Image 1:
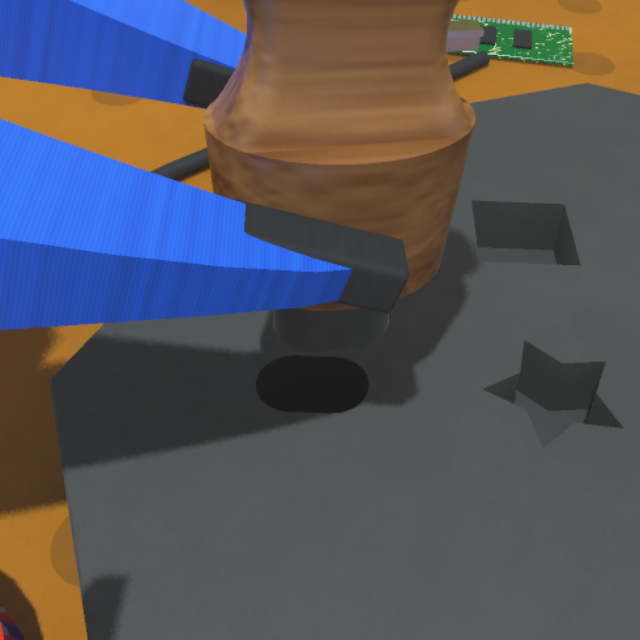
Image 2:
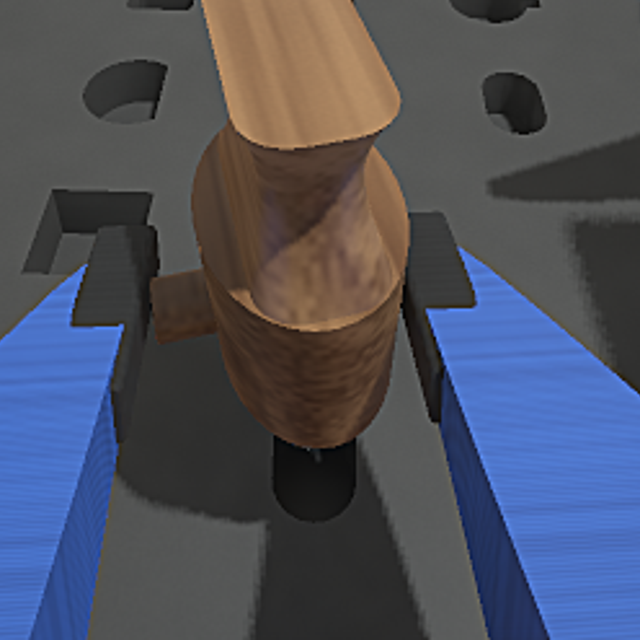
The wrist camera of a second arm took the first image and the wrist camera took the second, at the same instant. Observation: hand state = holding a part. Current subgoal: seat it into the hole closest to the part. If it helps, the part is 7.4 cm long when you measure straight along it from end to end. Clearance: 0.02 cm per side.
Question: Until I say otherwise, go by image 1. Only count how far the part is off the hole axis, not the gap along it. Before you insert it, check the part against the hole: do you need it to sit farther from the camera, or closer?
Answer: Closer
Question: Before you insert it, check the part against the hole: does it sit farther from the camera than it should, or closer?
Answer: Farther
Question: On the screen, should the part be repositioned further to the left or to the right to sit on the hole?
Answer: It should be repositioned further to the left.
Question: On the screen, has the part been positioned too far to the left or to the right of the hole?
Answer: It has been positioned too far to the right.
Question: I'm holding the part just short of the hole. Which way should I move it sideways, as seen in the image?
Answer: Left.
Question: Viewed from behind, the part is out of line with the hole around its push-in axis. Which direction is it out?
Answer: Counterclockwise
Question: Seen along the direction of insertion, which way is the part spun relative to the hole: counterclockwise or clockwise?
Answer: It's spun counterclockwise.
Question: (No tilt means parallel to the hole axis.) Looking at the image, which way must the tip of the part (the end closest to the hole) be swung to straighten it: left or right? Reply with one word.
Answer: right
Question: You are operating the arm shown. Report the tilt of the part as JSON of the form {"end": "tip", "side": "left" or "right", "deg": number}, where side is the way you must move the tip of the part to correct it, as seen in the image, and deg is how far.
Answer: {"end": "tip", "side": "right", "deg": 2}
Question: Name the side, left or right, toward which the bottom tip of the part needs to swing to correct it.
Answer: right
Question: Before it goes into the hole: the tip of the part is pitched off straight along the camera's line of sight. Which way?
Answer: Toward the lens
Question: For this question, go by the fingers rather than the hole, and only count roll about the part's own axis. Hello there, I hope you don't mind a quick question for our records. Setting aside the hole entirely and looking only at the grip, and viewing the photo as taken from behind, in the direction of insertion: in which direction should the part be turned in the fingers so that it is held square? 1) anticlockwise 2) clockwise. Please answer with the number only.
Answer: 2
